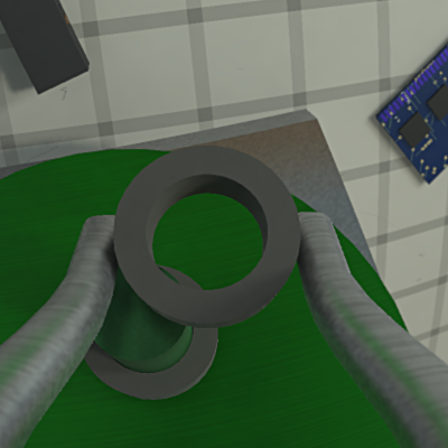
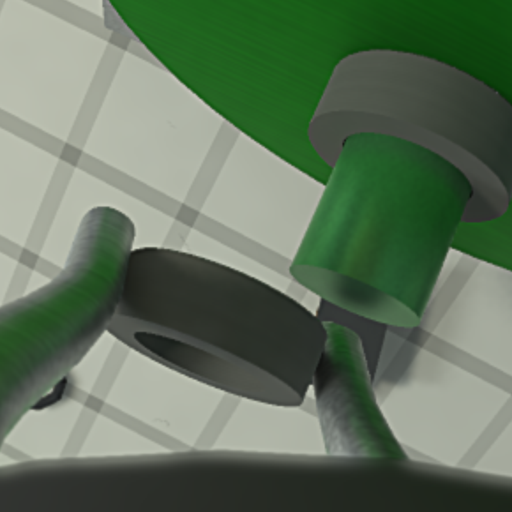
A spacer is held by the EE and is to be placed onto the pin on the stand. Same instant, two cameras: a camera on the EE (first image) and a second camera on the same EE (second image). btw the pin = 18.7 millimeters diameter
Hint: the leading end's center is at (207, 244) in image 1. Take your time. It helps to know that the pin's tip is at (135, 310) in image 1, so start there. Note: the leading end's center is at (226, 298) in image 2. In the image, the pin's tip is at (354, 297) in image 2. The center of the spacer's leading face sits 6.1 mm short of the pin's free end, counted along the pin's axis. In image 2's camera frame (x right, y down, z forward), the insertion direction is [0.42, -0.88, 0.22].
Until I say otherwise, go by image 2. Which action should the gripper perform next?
Tilt the spacer's rear end 2° left and 5° away from the camera, pivoting on its leading end. Move the spacer 15.5 mm right and 6.1 mm toward the camera. Then push it straight on.

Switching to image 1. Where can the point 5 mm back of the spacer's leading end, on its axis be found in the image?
(207, 237)

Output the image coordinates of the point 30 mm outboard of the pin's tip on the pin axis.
(106, 260)

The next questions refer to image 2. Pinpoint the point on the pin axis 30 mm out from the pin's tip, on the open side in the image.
(260, 508)

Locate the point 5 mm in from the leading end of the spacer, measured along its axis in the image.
(212, 331)

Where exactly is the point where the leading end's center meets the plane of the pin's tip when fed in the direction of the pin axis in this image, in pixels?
(244, 259)

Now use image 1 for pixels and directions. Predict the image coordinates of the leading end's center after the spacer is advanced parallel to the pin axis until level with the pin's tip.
(207, 255)
